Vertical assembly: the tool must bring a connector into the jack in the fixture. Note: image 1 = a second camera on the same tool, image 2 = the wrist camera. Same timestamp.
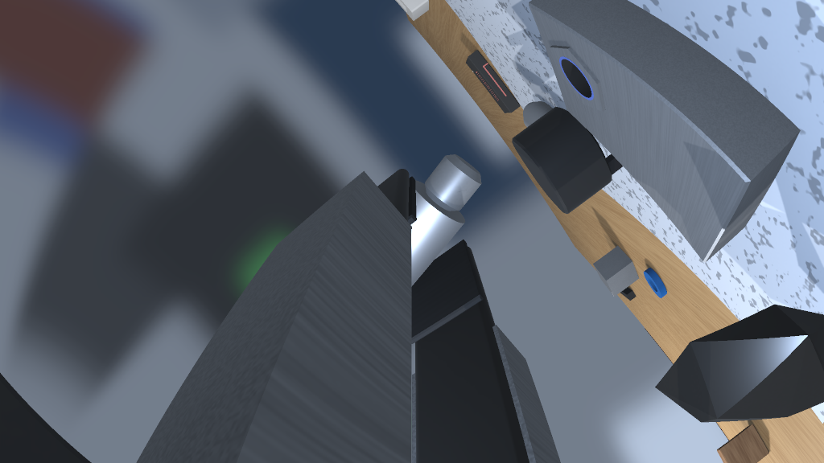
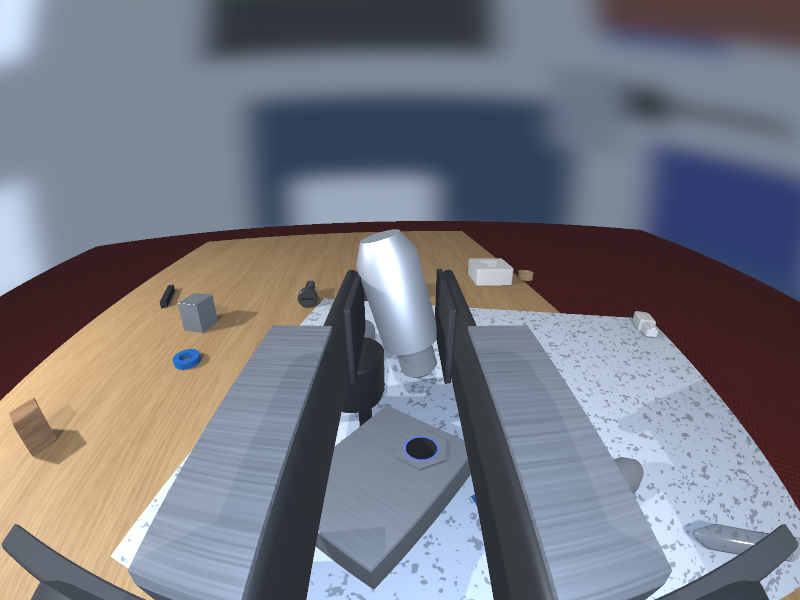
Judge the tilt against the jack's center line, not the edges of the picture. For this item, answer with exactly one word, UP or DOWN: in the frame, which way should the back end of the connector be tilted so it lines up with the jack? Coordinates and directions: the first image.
UP

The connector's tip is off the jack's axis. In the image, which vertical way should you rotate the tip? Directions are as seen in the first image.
Down

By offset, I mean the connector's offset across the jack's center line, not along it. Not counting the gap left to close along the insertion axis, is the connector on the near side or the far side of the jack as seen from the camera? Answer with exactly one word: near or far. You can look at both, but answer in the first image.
far

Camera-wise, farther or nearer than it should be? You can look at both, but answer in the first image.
Farther

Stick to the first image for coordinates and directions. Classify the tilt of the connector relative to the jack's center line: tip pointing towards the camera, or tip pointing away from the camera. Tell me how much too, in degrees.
4° towards
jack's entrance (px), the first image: (576, 78)
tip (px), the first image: (467, 164)
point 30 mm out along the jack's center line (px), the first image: (496, 136)
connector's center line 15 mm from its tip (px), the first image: (436, 203)
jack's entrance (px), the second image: (421, 448)
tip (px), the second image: (420, 370)
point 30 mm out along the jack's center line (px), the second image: (424, 395)
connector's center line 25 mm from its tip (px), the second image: (402, 311)
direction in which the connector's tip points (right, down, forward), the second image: [0.27, 0.89, 0.37]
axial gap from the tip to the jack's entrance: 41.5 mm
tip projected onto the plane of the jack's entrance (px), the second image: (417, 447)
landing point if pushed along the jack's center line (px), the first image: (578, 83)

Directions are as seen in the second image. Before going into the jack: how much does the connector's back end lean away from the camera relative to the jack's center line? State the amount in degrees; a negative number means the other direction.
-1
